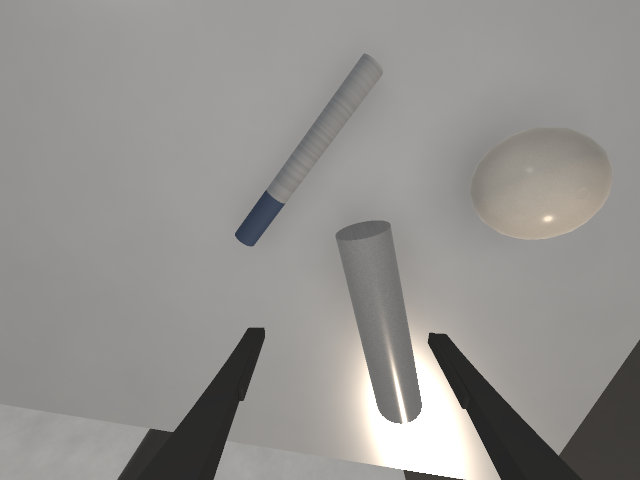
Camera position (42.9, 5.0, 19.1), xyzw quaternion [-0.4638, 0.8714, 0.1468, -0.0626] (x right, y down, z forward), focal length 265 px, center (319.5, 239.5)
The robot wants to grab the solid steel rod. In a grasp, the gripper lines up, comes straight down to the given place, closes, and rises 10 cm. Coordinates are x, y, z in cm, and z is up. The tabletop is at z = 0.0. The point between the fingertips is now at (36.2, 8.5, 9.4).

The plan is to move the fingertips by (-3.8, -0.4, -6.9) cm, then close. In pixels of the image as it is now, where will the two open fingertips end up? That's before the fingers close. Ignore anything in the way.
(324, 304) and (423, 307)

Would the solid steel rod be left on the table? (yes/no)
yes
